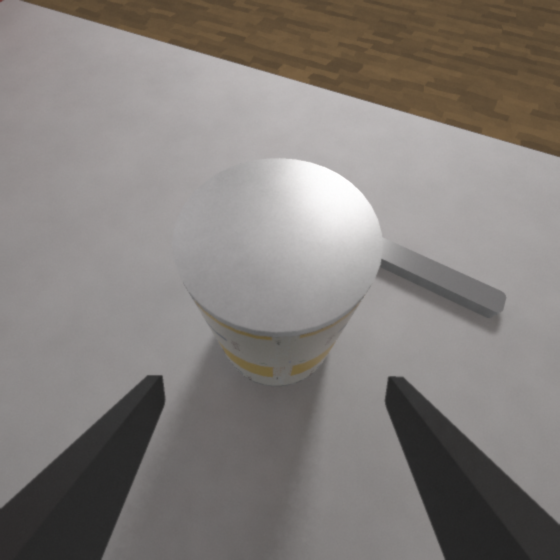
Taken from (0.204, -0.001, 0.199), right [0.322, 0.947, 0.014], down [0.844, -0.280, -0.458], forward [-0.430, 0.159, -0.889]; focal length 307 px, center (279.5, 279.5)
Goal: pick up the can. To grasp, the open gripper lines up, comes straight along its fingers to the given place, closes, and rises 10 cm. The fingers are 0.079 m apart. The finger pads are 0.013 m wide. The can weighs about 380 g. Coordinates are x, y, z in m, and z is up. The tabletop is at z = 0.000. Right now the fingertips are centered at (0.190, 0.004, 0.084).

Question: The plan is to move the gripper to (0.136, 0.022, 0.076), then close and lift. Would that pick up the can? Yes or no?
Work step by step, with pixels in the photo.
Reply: Open fingertips: (191, 262) and (361, 263)
Their height above the table: 0.076 m
Way in: clear.
The fingers overlap it by 0.054 m from their tips.
Width at the pads: 0.073 m
Once gripped, the pads press on it head-on.
Weight: about 380 g
Center of mass: (277, 295)
The pads can hold that.
Answer: Yes
